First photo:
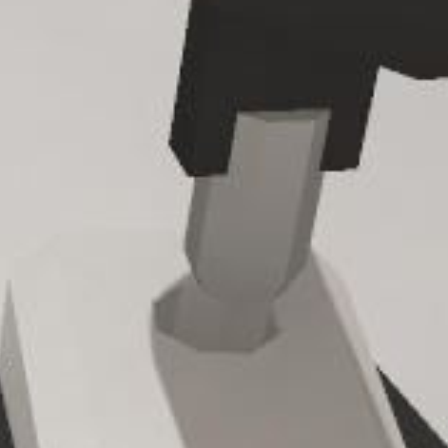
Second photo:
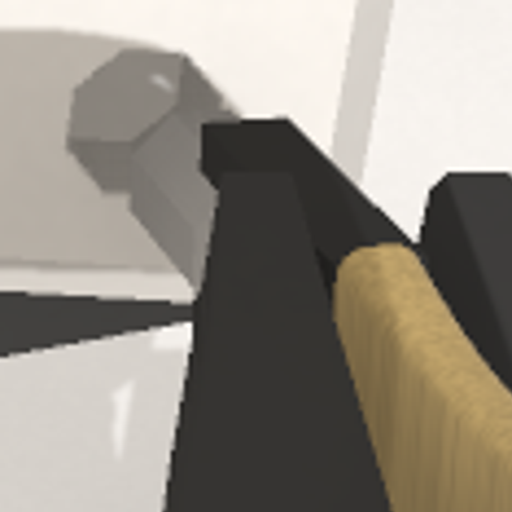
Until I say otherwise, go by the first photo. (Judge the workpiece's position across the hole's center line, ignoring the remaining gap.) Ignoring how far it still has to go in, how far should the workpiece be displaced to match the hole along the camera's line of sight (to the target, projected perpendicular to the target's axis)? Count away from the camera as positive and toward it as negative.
-2 mm

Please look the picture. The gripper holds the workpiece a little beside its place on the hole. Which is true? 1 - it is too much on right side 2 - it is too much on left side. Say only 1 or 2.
1

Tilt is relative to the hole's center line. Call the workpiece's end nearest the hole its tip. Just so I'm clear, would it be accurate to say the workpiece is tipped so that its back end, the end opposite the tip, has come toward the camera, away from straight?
No
